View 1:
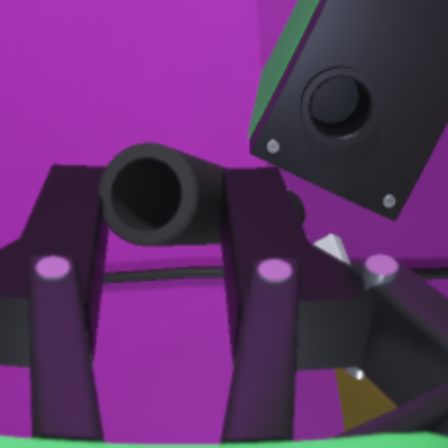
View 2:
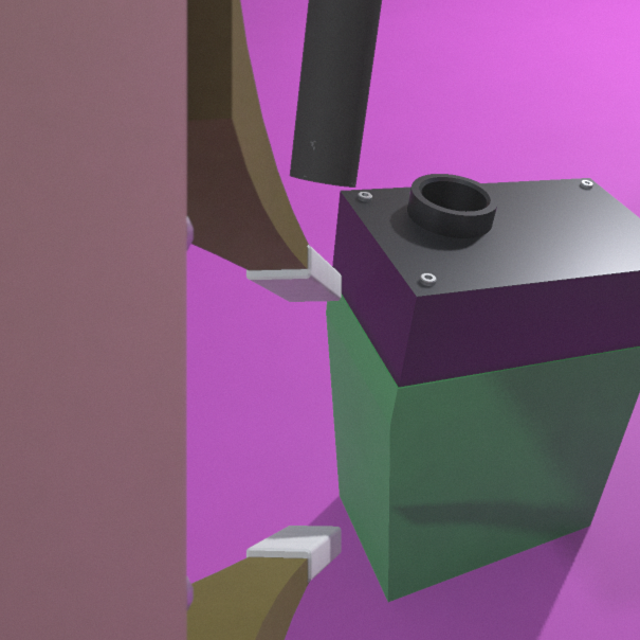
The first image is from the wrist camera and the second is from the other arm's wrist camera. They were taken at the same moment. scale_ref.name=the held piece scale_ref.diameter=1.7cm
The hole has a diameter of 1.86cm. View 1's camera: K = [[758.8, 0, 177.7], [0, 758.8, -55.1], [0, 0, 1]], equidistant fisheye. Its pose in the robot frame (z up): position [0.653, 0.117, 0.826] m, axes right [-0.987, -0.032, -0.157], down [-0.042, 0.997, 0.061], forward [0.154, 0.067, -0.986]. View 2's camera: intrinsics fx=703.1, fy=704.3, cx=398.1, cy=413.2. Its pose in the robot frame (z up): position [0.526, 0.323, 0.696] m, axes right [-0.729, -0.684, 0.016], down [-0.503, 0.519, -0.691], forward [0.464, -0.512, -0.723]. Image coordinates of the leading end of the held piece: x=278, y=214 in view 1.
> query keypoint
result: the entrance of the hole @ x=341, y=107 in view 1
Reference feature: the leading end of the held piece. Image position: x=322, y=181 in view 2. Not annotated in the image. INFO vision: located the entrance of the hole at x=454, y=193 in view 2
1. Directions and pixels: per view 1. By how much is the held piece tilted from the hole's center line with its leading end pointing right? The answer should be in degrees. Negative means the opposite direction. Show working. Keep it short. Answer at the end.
Leading end at x=278, y=214
50 mm back along its center line: x=242, y=209
If it were straight, that would be at x=285, y=270
The difference has a component of 43.5 px left
At about 4.07 px/mm, that's 43.5 / 4.07 = 10.7 mm
Its rear end leans asin(10.7 / 50) = 12° that way, so its leading end points right
Answer: 12
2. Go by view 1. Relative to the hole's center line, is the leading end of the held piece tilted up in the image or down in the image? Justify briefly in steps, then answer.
Leading end at x=278, y=214
50 mm back along its center line: x=242, y=209
If it were straight, that would be at x=285, y=270
The difference has a component of 56.2 px up in the image
At about 3.78 px/mm, that's 56.2 / 3.78 = 14.9 mm
Its rear end leans asin(14.9 / 50) = 17° that way, so its leading end points down in the image
Answer: Down
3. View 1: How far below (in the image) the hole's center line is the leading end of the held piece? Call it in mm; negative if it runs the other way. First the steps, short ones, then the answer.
Leading end at x=278, y=214, hole at x=341, y=107
Gap along the axis ≈ 4.2 mm
Pushed straight in, it lands at x=277, y=210
Its miss has a component of 102.9 px down in the image
Scale that way ≈ 3.11 px/mm
Offset = 102.9 / 3.11 = 33.1 mm
Answer: 33.1
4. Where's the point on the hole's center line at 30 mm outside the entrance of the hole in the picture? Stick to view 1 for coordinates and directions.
x=354, y=123
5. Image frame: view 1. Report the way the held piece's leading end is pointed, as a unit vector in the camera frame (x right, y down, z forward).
[0.30, 0.36, 0.88]
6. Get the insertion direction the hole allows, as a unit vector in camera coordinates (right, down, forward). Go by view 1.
[0.09, 0.07, 0.99]
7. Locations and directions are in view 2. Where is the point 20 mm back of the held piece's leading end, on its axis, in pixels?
x=333, y=96
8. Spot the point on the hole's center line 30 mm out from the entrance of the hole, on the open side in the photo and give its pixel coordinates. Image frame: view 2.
x=479, y=81
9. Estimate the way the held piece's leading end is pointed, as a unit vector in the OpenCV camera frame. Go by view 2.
[-0.17, 0.92, 0.36]
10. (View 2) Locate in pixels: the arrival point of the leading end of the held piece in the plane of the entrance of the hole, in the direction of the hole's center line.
x=321, y=196
